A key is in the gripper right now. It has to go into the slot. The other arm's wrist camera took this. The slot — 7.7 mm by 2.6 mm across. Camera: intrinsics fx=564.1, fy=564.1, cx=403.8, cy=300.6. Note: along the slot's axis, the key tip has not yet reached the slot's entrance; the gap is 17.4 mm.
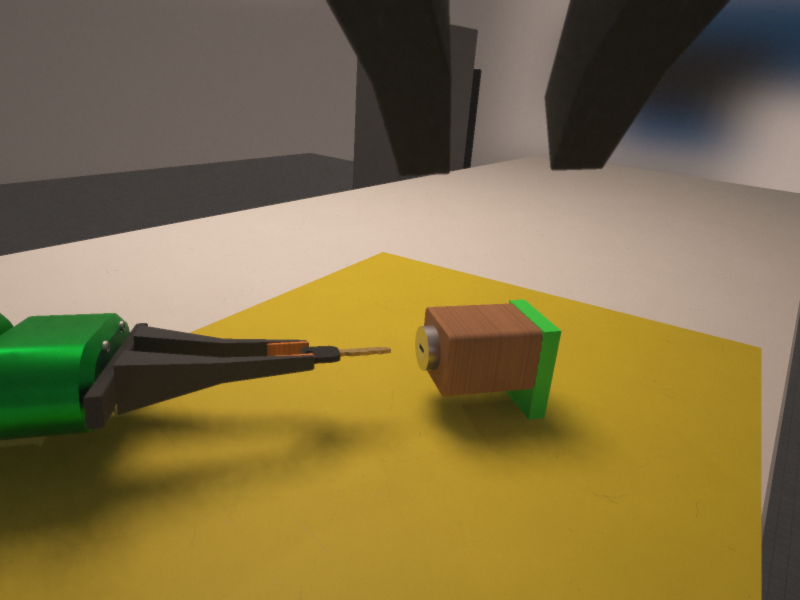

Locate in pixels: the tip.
(390, 350)
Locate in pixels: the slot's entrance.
(421, 348)
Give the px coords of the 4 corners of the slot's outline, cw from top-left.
(419, 342), (424, 349), (423, 354), (419, 347)
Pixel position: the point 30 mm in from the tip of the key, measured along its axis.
(331, 353)
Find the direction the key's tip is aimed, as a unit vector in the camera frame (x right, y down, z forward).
[0.96, -0.04, 0.27]
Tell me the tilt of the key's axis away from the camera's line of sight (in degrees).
76°
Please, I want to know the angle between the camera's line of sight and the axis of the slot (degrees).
73°
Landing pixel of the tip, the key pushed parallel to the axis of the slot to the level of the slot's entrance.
(423, 348)
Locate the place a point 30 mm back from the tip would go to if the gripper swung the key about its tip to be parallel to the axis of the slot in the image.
(331, 354)
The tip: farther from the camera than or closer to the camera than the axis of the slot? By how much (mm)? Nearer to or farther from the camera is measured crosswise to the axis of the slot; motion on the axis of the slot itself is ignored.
Closer, 2.5 mm
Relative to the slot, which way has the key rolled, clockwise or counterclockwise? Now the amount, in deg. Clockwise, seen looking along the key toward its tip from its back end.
Hard to tell from this view: probably between 1° counterclockwise and 35° counterclockwise. I'd look again from closer, or from another side.
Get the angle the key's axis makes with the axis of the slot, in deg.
0°
